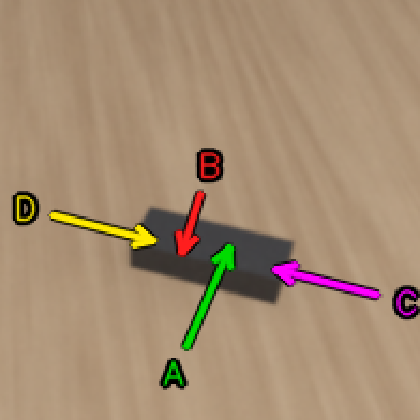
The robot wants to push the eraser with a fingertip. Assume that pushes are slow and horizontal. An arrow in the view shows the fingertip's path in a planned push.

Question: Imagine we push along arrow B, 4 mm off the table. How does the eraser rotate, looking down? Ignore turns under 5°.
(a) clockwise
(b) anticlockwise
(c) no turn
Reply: b
